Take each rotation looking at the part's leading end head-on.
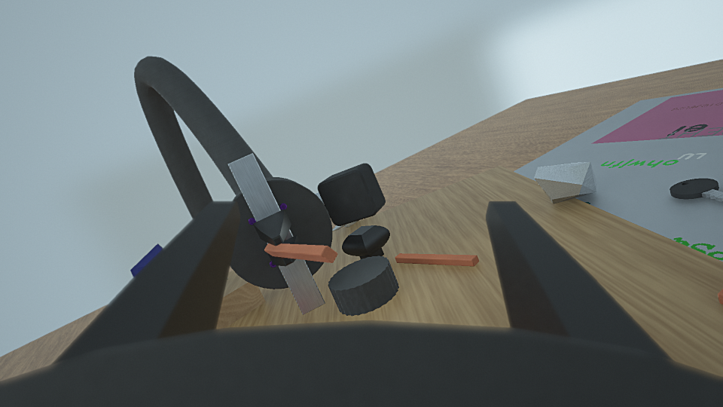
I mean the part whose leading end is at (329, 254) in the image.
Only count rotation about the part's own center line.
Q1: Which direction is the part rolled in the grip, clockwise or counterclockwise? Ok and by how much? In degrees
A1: 29° counterclockwise
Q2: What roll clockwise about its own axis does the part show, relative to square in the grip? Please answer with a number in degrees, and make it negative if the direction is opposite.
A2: -29
